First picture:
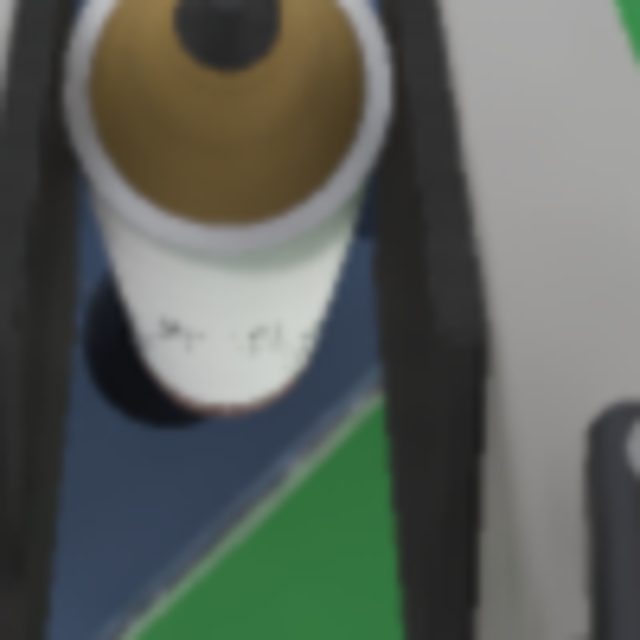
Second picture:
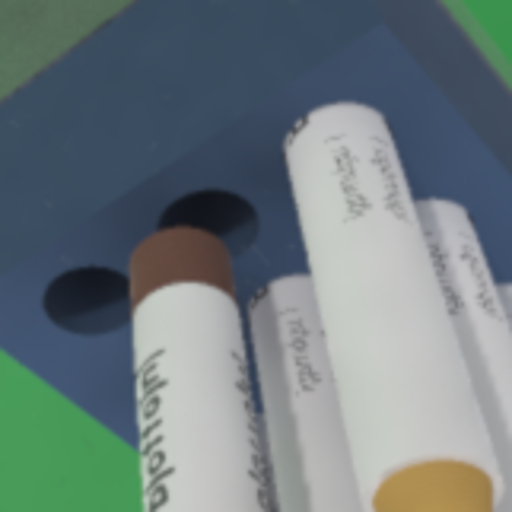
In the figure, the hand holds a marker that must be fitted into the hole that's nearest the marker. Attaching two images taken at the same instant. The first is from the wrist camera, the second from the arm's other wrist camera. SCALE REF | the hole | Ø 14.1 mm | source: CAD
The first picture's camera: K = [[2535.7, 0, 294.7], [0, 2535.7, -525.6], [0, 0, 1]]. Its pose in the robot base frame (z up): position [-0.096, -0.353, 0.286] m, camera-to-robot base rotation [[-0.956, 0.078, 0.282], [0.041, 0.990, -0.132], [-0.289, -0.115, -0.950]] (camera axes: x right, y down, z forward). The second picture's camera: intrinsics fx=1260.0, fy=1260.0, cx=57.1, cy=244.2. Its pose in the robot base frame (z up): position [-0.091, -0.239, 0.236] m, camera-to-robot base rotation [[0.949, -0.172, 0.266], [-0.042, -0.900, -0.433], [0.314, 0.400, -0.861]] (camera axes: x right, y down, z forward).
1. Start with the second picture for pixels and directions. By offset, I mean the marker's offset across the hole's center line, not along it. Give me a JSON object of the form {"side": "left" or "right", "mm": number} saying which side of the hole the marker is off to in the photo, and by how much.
{"side": "left", "mm": 4}
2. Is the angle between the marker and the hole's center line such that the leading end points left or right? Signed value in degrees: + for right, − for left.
0
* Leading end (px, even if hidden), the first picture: (226,321)
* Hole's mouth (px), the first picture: (170,333)
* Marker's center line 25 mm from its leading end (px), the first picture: (226,284)
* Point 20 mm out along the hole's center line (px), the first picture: (165,306)
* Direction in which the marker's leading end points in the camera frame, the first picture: [-0.03, 0.41, 0.91]
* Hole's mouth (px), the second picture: (208,228)
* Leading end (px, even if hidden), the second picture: (179,260)
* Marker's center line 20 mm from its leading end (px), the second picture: (191,371)
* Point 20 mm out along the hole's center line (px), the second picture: (222,333)
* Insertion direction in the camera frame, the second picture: [0.00, -0.67, 0.74]
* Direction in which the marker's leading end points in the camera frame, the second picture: [0.00, -0.67, 0.74]
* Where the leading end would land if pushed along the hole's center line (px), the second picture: (176,230)
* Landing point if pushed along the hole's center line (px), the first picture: (226,329)
